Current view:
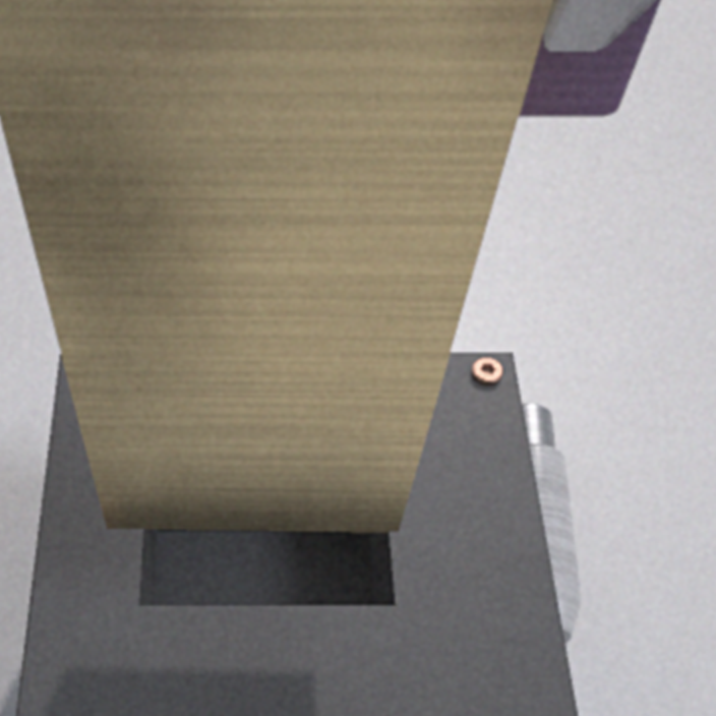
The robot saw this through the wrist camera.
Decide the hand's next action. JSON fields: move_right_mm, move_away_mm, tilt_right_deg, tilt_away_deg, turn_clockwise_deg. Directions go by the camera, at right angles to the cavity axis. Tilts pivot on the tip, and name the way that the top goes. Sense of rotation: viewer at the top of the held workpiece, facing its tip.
{"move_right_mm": 2.1, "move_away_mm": 5.6, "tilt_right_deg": 0, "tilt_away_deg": 0, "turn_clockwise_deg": -1}
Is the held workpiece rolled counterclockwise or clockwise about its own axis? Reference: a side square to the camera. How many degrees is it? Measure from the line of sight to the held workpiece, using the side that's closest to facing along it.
0°
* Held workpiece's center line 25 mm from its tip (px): (254, 319)
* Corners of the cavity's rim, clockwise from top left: (146, 467), (383, 467), (396, 605), (138, 605)
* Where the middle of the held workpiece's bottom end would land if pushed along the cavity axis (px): (251, 565)
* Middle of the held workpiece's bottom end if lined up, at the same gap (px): (270, 421)
